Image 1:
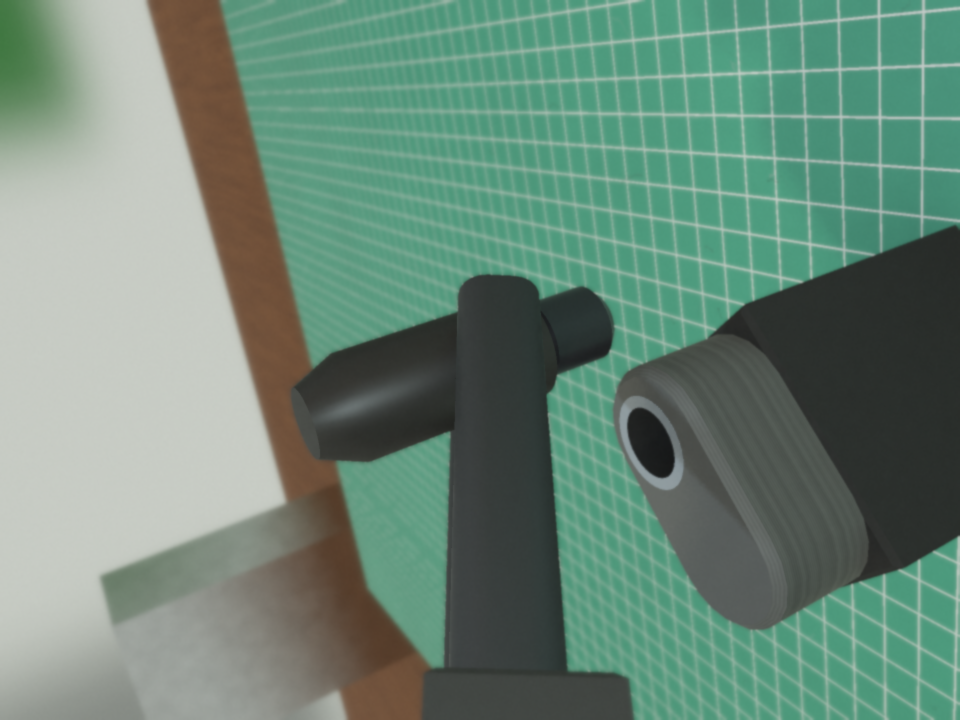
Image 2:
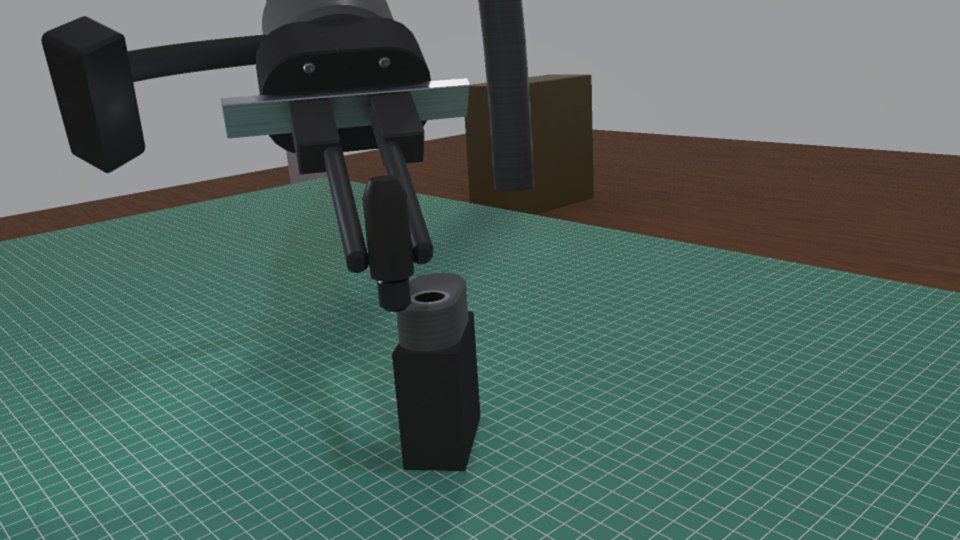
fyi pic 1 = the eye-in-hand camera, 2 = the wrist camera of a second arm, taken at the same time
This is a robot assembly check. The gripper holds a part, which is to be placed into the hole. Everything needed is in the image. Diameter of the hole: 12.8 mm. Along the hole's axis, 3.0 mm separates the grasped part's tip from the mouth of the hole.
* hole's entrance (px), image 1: x=650, y=442
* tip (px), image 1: x=598, y=319
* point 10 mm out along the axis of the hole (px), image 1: x=602, y=463
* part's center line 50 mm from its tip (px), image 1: x=316, y=419
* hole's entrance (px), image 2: x=429, y=297
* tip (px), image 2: x=395, y=308
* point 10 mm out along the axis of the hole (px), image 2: x=427, y=274
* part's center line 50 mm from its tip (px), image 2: x=383, y=183
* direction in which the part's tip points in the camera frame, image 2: [0.06, 0.95, 0.30]
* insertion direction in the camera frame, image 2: [0.06, 0.95, 0.30]
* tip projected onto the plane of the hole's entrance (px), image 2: x=396, y=315
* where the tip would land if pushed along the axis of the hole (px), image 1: x=613, y=314
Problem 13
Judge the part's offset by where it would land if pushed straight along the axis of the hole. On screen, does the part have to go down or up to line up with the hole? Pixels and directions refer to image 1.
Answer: Down
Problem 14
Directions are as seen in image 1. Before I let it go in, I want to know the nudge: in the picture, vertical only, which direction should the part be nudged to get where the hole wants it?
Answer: Down
